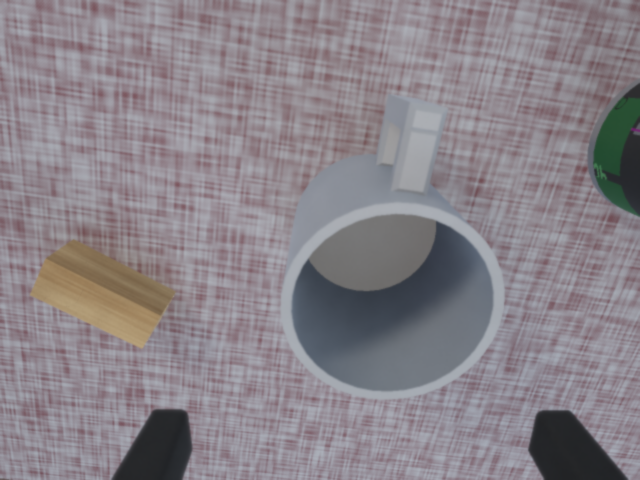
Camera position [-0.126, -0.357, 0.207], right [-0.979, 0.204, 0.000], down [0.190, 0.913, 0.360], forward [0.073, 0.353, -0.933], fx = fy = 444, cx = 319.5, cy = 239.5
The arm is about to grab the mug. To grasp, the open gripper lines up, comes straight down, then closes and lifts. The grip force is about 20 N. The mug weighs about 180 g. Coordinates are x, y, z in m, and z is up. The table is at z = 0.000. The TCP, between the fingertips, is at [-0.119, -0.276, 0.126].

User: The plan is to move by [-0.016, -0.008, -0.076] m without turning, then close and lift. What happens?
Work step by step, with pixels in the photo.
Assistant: Open fingertips: [276, 259] and [486, 260]
Their height above the table: 0.050 m
Way in: clear.
The fingers overlap it by 0.030 m from their tips.
Width at the pads: 0.072 m
Once gripped, the pads press on it about 5° from head-on.
Weight: about 180 g
Center of mass: [378, 241], 0.002 m horizontally from the middle of where it's gripped
The pads can hold that.
Answer: It's held firmly, and lifts cleanly.

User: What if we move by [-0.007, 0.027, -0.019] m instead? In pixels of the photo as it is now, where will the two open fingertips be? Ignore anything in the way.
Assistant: [258, 447] and [529, 448]

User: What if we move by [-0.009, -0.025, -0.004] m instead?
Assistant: [199, 324] and [560, 325]

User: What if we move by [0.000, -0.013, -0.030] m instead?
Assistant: [204, 317] and [483, 318]

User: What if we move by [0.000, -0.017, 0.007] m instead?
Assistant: [155, 396] and [544, 396]

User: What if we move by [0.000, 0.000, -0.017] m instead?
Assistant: [207, 384] and [504, 384]

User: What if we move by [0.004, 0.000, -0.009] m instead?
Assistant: [187, 406] and [501, 406]
